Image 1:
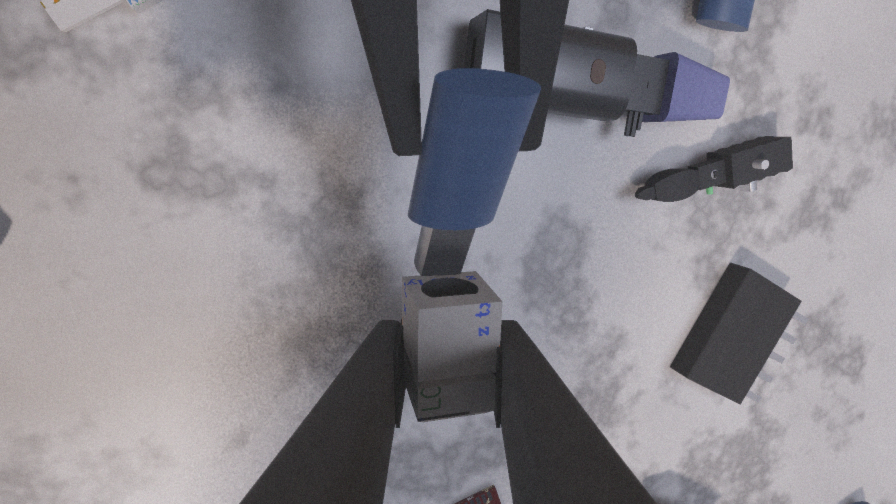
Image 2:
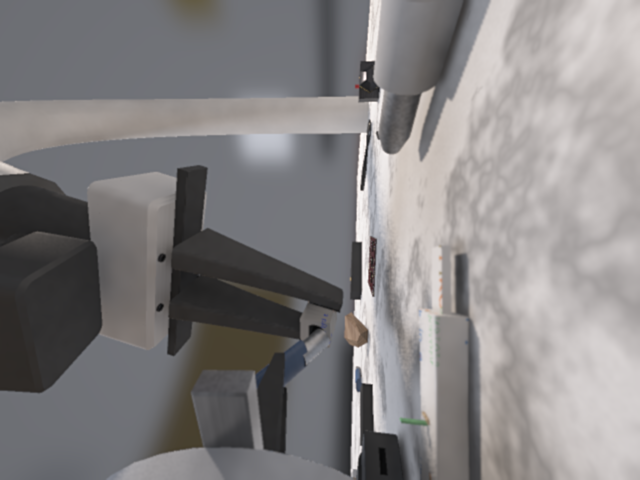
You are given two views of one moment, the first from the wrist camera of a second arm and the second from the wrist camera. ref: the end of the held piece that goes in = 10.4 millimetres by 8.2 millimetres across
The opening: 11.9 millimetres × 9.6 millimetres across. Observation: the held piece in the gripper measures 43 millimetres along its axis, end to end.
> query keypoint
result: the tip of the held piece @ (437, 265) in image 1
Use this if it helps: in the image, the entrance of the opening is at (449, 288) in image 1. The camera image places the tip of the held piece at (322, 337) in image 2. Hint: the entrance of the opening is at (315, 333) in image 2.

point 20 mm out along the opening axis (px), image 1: (452, 193)
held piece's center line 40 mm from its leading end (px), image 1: (484, 100)
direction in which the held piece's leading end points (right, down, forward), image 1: [-0.20, 0.66, 0.72]
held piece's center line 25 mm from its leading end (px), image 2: (287, 366)
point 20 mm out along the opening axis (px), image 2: (305, 361)
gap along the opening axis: 3.4 mm
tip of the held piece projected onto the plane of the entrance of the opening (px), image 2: (324, 332)
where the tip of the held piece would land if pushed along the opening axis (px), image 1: (437, 279)
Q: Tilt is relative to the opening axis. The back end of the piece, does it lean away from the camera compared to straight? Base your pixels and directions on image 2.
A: Yes
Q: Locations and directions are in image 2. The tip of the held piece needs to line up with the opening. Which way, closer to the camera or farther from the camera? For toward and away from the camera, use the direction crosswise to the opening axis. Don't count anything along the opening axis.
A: farther
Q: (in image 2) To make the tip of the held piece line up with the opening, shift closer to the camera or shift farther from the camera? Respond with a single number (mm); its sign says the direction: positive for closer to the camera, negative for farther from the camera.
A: -2.5
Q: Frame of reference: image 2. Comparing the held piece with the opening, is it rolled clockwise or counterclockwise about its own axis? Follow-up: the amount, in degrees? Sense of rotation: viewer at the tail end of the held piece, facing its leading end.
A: 0°
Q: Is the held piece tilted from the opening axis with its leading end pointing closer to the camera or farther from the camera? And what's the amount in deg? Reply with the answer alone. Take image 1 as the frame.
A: farther, 28°
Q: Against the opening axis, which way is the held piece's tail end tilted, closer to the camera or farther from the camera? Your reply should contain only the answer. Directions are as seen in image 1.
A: closer
